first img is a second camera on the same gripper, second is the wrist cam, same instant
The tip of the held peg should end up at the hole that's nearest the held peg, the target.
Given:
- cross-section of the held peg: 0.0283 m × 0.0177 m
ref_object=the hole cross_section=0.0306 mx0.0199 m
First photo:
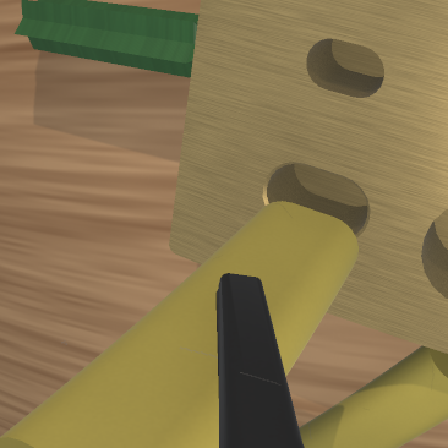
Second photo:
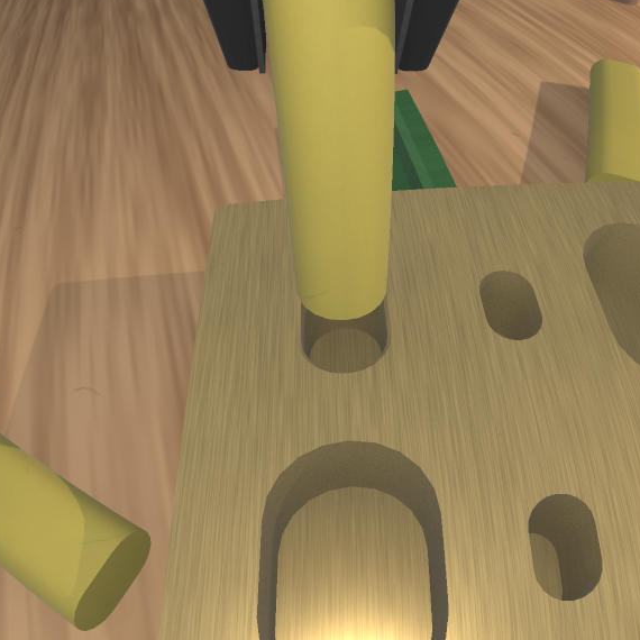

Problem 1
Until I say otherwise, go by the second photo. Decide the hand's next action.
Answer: Tilt the held peg's tail end 2 deg left, pivoting on its tip. Shift the held peg 4.1 mm farther from the camera. Then push it straight in.
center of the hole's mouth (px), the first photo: x=315, y=203
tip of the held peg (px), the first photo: x=305, y=240
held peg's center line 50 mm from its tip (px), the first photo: x=217, y=345
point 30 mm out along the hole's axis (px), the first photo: x=277, y=251
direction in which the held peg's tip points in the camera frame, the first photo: [0.47, -0.19, 0.86]
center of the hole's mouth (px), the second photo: x=342, y=315
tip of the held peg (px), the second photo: x=340, y=265
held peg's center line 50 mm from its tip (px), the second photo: x=329, y=27
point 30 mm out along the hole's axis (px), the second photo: x=335, y=218
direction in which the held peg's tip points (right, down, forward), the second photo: [0.12, 0.65, 0.75]
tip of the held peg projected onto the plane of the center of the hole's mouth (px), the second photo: x=344, y=329
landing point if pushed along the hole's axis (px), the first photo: x=328, y=207
